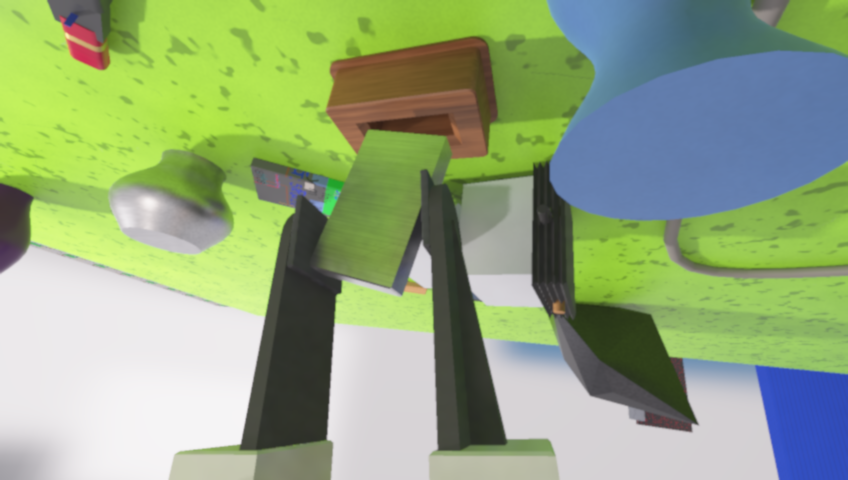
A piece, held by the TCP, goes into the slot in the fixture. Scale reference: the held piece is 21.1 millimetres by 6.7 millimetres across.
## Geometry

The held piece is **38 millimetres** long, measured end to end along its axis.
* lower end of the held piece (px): (410, 140)
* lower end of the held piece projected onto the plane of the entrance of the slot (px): (414, 116)
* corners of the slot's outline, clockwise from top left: (365, 127), (447, 119), (454, 141), (377, 147)
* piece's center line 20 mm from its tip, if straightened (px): (397, 211)
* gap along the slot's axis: 7.6 mm
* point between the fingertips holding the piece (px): (377, 205)

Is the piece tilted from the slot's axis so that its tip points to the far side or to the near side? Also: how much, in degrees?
5.6 degrees to the near side
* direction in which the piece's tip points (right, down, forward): [0.32, -0.90, 0.29]
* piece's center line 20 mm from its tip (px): (382, 211)

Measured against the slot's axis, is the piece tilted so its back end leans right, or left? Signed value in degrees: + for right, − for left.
-10.4

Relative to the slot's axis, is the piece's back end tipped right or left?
left

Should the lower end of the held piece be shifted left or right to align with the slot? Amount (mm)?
0.4 mm left

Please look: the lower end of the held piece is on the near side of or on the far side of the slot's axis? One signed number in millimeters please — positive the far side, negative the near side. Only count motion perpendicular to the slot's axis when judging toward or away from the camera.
-7.4
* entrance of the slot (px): (409, 134)
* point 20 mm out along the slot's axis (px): (398, 197)
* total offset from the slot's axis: 7.4 mm
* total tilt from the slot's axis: 11.8 degrees
